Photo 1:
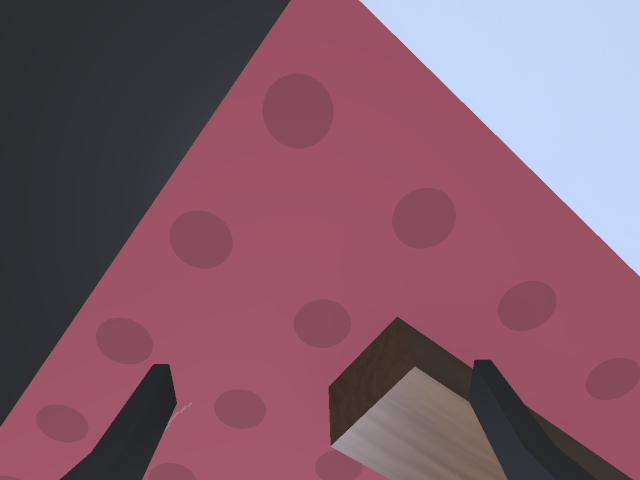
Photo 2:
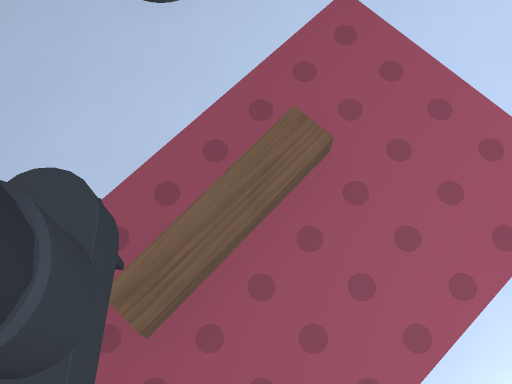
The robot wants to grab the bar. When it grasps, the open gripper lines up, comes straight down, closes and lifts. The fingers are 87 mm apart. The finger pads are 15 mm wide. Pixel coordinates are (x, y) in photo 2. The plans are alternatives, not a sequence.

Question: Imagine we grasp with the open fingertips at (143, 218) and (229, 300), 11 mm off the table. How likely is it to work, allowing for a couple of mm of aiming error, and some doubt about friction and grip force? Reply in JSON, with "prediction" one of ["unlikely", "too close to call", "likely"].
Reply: {"prediction": "likely"}

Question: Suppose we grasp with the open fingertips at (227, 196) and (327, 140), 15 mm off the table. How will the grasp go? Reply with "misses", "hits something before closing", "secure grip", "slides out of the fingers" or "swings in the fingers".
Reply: hits something before closing

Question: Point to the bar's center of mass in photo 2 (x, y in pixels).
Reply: (223, 217)
